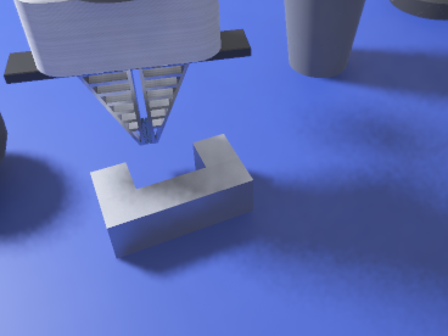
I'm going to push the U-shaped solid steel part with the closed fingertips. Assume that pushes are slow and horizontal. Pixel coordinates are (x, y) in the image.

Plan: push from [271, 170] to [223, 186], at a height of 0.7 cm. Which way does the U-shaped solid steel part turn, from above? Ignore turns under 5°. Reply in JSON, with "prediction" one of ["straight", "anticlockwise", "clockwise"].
{"prediction": "straight"}
